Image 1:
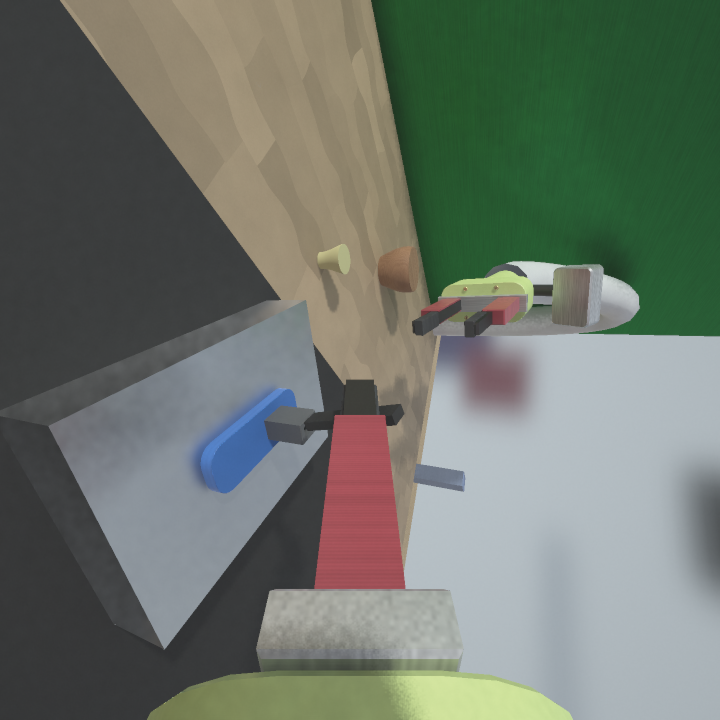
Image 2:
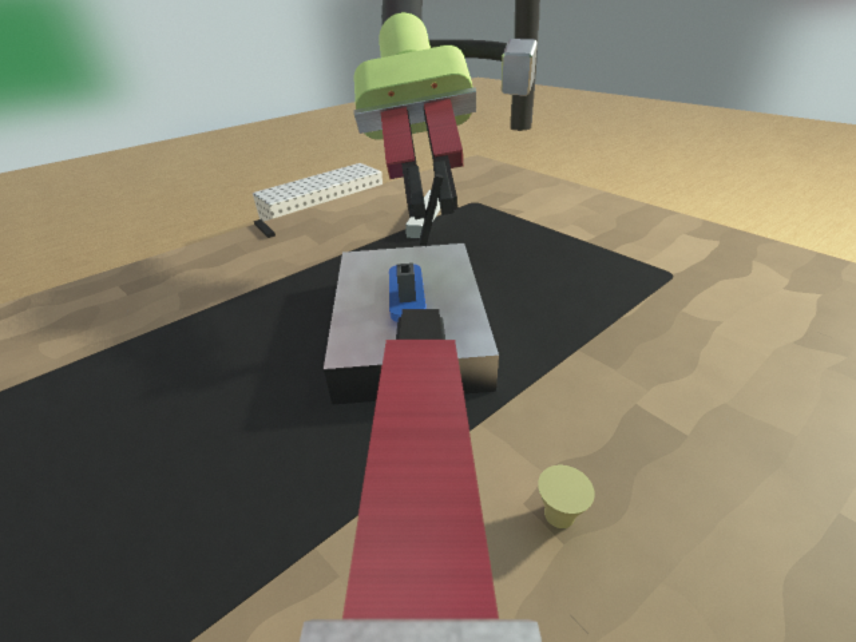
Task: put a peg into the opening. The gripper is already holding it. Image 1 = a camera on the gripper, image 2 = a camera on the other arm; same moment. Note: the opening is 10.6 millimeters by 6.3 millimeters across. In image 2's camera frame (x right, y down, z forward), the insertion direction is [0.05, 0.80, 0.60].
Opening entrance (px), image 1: [309, 426]
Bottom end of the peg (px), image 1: [311, 421]
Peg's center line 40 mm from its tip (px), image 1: [381, 415]
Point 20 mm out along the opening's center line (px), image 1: [343, 431]
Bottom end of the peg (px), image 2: [422, 243]
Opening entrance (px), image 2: [405, 268]
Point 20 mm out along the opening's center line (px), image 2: [403, 243]
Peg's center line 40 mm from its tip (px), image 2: [436, 187]
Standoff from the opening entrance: 11.3 mm
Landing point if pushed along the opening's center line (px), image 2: [423, 257]
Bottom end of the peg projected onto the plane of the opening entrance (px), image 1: [291, 418]

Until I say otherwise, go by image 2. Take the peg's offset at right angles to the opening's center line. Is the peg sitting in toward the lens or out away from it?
out

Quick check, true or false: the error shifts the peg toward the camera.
False

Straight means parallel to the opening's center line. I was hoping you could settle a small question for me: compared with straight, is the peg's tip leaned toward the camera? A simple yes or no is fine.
Yes

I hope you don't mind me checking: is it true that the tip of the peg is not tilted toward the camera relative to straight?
No

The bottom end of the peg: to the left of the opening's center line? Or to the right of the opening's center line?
Right

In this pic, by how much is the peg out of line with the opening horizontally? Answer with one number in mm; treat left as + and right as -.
-13.5 mm

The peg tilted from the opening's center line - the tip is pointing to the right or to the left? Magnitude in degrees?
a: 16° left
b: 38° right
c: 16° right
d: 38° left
a

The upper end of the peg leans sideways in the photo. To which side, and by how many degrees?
Right, 16°
